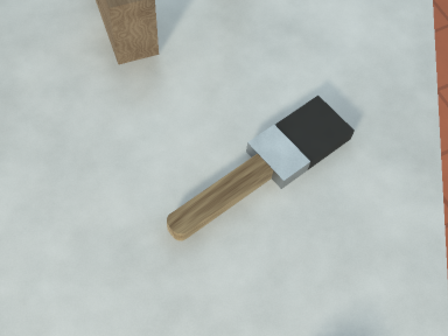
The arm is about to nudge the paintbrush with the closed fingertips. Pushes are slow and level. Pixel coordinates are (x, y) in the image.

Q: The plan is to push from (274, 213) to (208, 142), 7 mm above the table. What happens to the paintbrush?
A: It slides, and turns clockwise by about 45° (seen from above).
